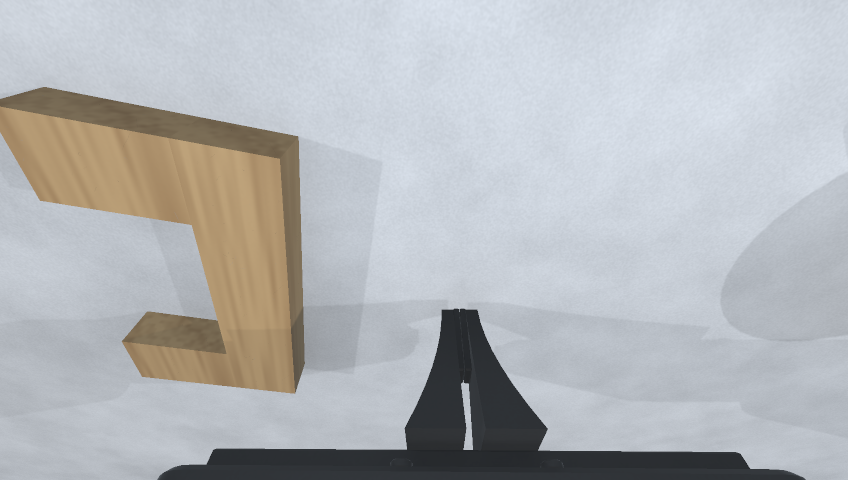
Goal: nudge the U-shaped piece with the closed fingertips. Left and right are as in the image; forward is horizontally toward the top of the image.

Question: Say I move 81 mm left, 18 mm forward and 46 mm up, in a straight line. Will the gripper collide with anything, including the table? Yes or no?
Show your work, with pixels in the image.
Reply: Path of the gripper's tip: [458, 315] to [118, 419]
Height above the table: 6 mm to 52 mm
Nothing is in the way.
Answer: No

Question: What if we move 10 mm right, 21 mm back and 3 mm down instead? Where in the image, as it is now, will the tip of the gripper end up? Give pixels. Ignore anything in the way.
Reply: [479, 343]
